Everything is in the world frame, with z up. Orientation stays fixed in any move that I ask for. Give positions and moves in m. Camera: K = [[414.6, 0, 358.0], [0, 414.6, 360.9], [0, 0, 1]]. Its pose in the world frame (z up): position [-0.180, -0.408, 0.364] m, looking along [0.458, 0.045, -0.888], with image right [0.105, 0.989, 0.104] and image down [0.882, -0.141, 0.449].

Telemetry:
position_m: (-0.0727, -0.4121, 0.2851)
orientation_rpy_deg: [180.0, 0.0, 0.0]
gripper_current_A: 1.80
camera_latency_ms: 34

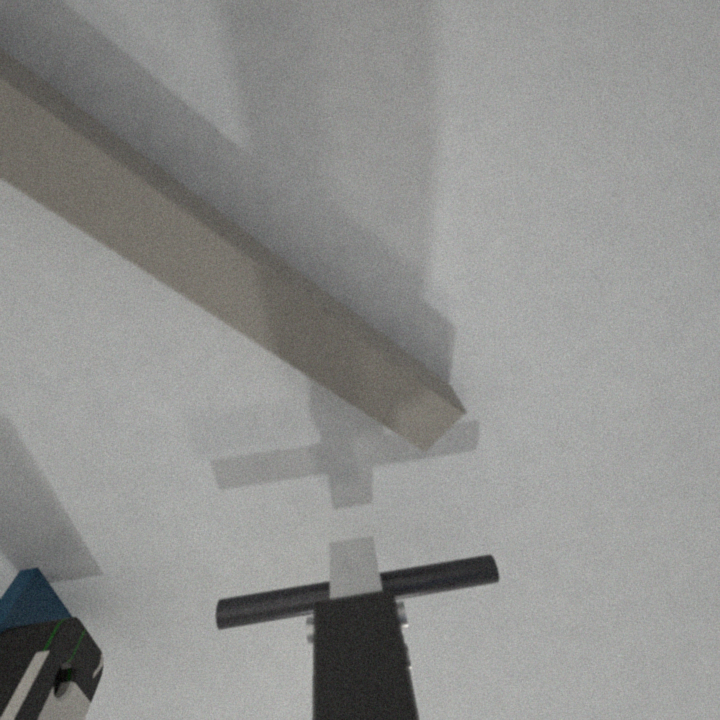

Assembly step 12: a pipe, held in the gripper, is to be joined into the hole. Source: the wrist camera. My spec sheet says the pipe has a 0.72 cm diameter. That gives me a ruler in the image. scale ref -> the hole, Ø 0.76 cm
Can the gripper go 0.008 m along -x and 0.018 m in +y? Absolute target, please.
(-0.0807, -0.3941, 0.2851)
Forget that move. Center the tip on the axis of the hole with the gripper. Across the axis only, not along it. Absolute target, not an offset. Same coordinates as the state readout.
(-0.0623, -0.4121, 0.2890)
